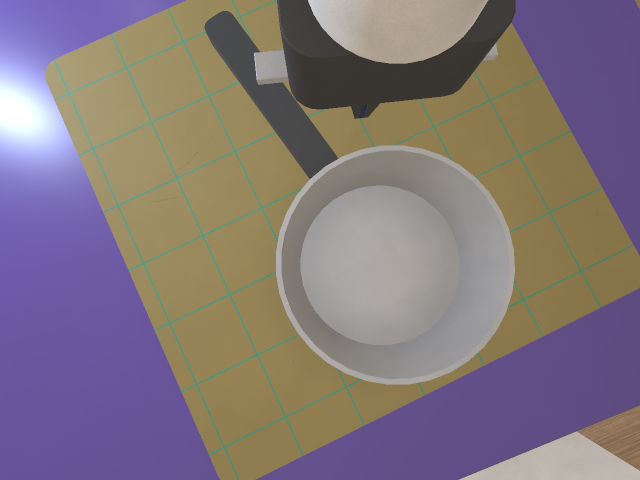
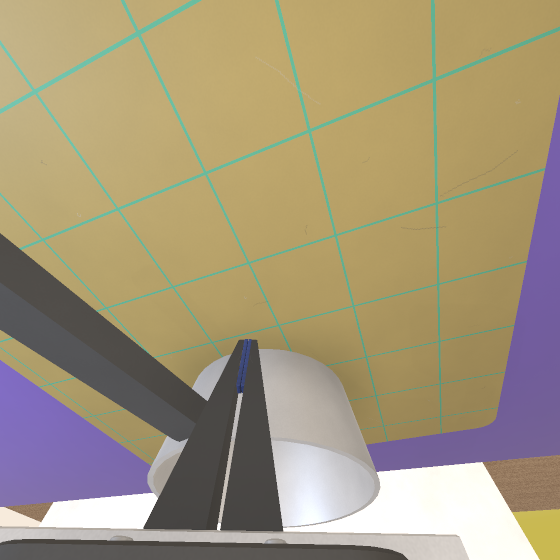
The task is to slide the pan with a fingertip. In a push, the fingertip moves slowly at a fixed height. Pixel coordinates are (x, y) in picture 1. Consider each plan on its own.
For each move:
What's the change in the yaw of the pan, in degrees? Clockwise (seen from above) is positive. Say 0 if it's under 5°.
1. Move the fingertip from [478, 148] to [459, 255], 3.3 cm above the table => 27
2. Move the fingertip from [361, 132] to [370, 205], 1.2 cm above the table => 0
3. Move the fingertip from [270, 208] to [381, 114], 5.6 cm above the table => 35
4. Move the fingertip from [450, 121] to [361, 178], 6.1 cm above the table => -22
